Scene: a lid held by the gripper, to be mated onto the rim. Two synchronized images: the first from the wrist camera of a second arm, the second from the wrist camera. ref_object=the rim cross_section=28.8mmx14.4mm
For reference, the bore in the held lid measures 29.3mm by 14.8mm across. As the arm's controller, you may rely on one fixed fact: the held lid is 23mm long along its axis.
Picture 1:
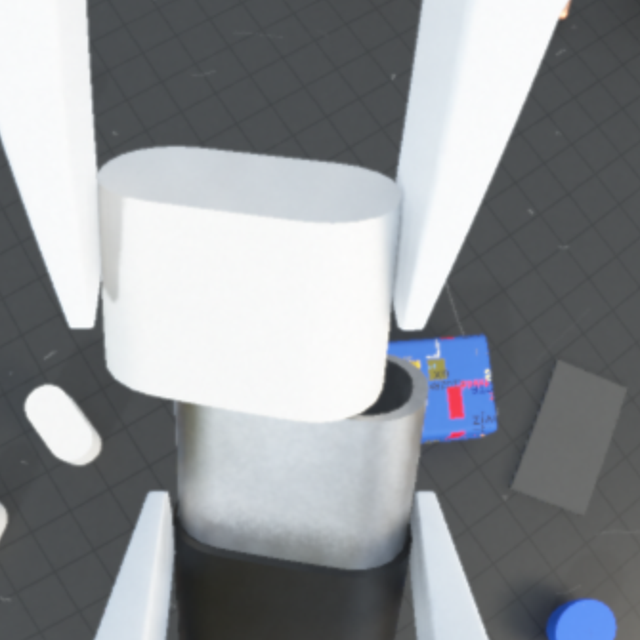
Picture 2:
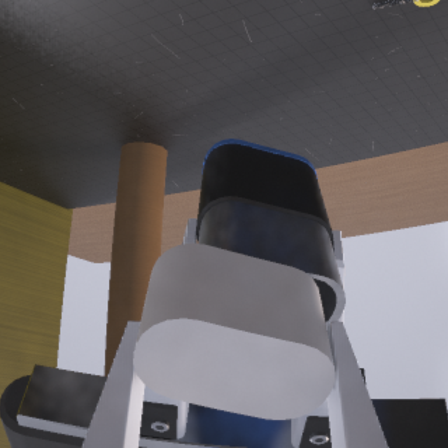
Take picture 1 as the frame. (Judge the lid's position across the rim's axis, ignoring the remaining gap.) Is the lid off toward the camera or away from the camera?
away from the camera
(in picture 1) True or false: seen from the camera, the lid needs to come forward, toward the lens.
True
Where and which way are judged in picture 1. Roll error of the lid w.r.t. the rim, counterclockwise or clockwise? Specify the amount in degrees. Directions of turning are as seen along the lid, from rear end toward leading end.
1° clockwise
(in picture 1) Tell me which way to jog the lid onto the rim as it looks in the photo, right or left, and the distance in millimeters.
Right, 6.6 millimeters
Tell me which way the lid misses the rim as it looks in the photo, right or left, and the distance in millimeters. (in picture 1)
Left, 6.6 millimeters
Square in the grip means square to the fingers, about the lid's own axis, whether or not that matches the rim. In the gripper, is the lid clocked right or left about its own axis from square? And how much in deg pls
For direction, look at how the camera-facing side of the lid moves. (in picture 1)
17° left
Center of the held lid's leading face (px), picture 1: [242, 367]
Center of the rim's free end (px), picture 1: [301, 375]
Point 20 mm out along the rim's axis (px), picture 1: [309, 213]
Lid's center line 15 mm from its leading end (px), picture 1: [245, 250]
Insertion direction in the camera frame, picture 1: [-0.04, 0.96, 0.28]
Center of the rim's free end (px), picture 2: [270, 298]
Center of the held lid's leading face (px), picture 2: [235, 292]
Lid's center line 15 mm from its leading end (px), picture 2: [235, 342]
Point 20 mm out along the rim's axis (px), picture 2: [276, 367]
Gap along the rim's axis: 0.2 mm
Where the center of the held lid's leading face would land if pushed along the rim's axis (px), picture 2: [235, 292]
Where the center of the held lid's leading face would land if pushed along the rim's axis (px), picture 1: [242, 368]
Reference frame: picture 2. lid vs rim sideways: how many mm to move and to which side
6.4 mm, right
